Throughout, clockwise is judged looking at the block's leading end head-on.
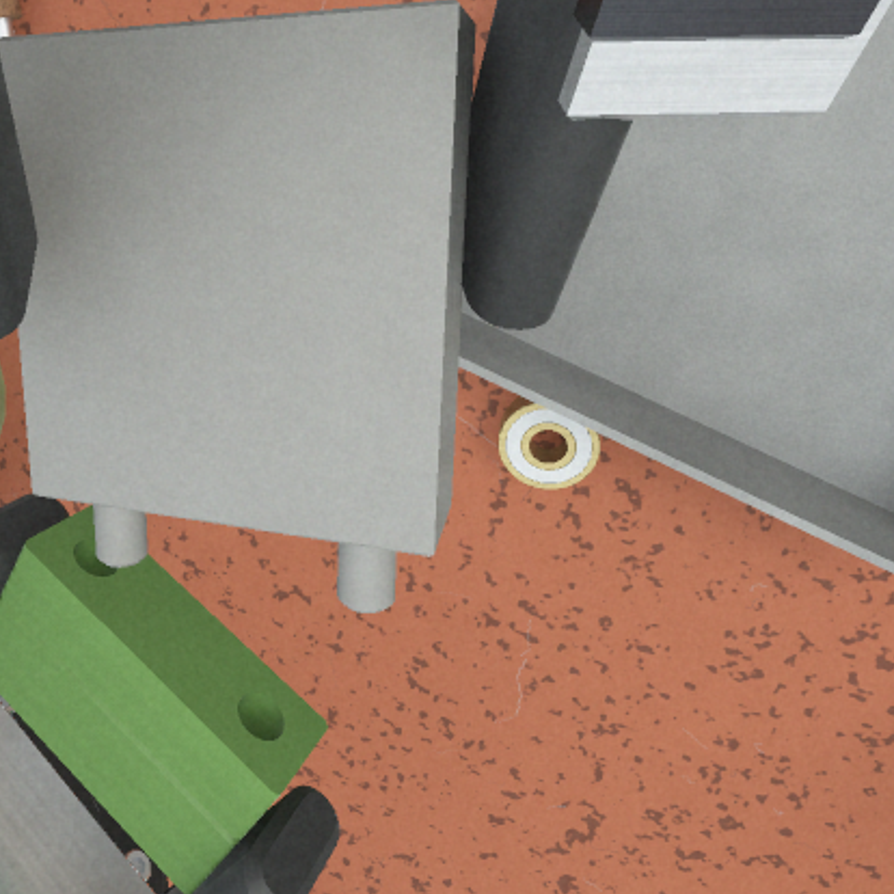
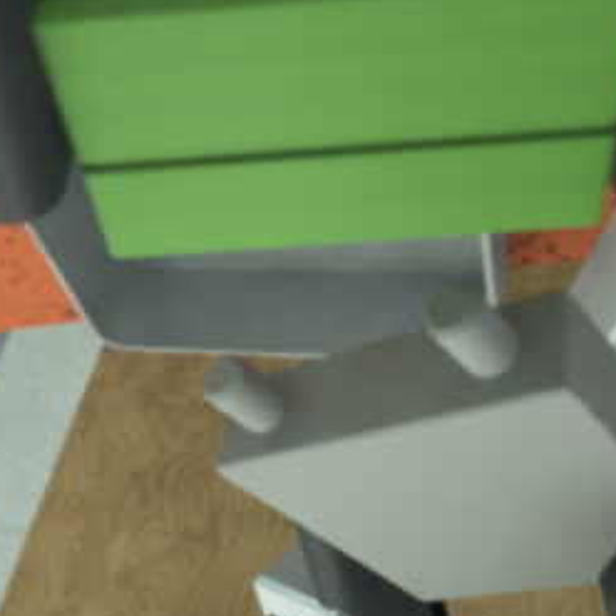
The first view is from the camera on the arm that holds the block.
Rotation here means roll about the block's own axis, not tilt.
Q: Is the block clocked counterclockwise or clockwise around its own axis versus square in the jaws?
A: counterclockwise
